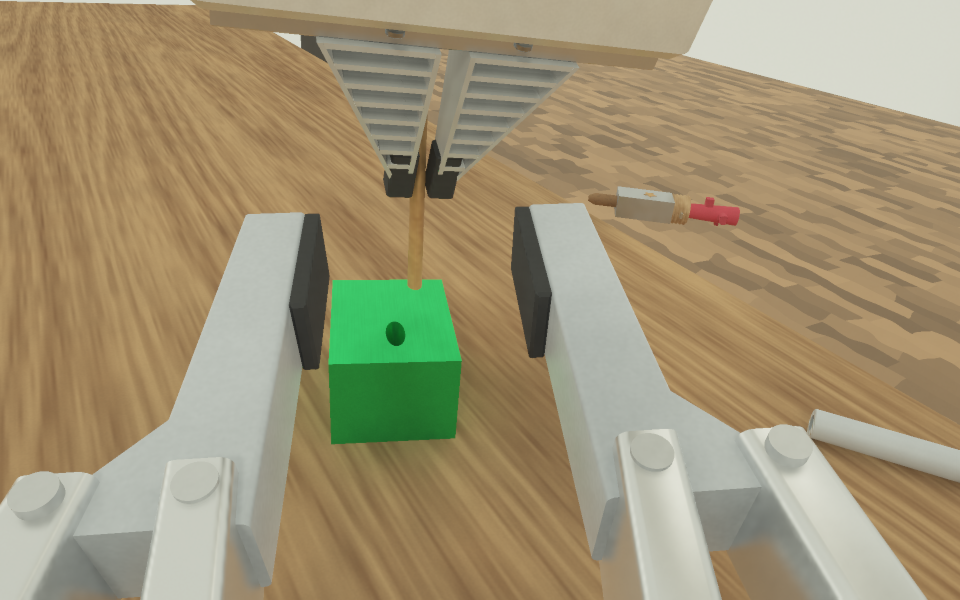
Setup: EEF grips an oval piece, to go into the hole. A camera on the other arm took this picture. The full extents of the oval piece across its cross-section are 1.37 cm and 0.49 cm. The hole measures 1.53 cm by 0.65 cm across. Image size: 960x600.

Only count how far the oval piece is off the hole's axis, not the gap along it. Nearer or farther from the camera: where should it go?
nearer
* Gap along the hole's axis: 10.8 mm
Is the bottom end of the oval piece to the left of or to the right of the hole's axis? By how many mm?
5.9 mm right
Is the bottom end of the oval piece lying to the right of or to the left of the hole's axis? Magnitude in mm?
5.9 mm right
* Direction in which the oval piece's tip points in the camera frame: [-0.06, 0.96, 0.27]
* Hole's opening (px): (395, 333)
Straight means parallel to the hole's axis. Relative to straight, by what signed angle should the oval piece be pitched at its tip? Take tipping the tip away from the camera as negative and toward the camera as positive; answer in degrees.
-13°
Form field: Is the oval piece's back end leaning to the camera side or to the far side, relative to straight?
The back end leans 13° to the far side.
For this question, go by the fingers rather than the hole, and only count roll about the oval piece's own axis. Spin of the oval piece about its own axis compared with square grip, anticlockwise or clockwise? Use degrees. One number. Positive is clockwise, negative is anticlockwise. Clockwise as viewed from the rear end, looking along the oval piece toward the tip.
9
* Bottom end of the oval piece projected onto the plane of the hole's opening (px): (413, 311)
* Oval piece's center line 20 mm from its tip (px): (416, 227)
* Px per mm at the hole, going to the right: 3.0
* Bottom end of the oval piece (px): (414, 284)
